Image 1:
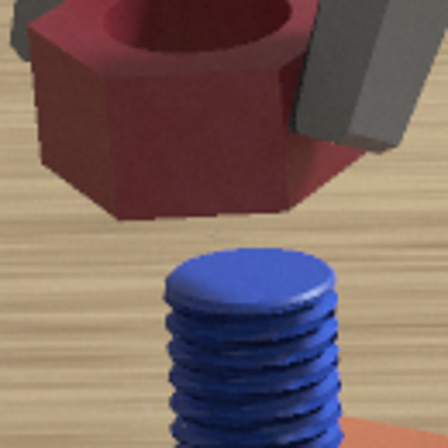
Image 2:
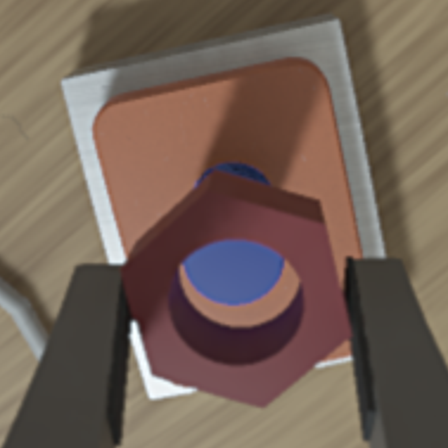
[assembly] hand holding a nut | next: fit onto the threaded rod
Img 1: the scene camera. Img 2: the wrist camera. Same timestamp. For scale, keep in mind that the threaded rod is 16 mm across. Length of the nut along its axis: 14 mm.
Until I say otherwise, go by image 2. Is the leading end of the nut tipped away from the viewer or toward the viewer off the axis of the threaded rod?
away
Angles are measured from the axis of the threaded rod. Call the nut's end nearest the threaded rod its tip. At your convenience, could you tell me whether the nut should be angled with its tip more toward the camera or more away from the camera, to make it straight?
Toward
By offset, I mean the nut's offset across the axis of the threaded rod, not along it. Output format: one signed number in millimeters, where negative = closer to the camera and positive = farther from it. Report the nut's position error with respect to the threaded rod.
-3.5
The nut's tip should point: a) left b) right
a
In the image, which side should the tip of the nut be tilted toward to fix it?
Left
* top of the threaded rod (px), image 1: x=249, y=274
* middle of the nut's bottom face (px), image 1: x=209, y=157
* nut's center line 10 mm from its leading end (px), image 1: x=200, y=54
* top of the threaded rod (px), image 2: x=233, y=261
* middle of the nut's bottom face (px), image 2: x=240, y=270
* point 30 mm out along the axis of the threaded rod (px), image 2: x=234, y=356
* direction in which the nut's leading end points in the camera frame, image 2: [0.04, -0.03, 1.00]
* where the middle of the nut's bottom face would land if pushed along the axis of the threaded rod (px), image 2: x=239, y=240
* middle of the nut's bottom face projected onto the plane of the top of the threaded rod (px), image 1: x=215, y=283
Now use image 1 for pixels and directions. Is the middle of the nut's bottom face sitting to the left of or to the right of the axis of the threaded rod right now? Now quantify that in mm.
3.1 mm left
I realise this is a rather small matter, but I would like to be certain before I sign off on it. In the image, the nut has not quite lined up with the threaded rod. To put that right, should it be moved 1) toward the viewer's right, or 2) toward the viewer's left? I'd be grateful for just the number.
1
